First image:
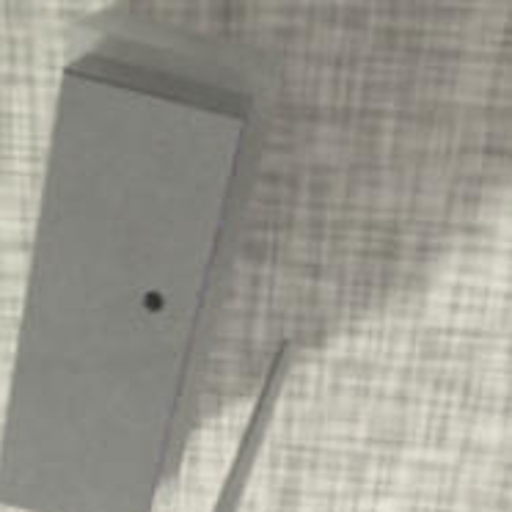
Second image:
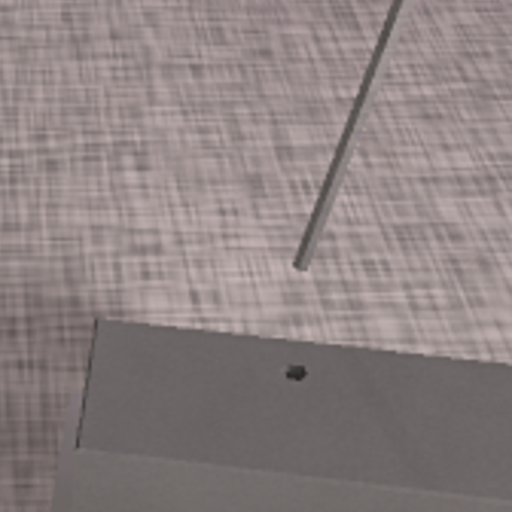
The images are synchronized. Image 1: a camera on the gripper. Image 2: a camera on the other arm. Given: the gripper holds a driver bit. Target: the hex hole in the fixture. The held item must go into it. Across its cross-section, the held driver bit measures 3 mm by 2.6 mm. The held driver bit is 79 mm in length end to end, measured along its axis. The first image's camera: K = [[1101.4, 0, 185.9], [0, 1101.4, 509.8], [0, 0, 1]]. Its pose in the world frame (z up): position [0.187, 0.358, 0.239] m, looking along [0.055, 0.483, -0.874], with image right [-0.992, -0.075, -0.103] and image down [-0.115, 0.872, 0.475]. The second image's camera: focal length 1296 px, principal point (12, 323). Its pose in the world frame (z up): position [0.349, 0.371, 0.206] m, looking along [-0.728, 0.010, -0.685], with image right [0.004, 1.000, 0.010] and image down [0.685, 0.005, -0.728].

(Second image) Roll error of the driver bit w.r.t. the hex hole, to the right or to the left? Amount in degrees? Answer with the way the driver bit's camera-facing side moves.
Hard to tell from this view: somewhere between 1° left and 35° right. I'd look again from closer, or from another side.

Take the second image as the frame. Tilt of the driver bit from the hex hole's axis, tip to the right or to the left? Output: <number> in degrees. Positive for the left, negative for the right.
6

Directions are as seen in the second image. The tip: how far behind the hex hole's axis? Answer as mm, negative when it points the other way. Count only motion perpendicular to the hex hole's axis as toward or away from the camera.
23.6

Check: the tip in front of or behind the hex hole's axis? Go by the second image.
behind

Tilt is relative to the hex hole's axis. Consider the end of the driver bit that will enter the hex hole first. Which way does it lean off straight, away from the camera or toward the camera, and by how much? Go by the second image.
Away from the camera, 6°

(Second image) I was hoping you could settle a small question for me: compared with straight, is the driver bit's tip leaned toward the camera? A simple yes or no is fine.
No
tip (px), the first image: (289, 345)
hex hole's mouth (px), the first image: (153, 301)
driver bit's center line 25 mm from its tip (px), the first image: (263, 412)
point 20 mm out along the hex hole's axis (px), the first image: (136, 342)
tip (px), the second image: (300, 265)
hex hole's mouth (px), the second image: (295, 371)
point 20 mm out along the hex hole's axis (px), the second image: (316, 275)
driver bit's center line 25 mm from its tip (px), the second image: (342, 156)
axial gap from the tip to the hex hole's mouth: 1.9 mm
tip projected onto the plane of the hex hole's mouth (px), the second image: (298, 273)
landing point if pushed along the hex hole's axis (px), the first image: (289, 341)

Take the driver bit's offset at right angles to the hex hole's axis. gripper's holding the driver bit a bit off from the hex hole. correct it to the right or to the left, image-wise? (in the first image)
to the left

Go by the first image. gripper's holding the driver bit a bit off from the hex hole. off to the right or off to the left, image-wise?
to the right
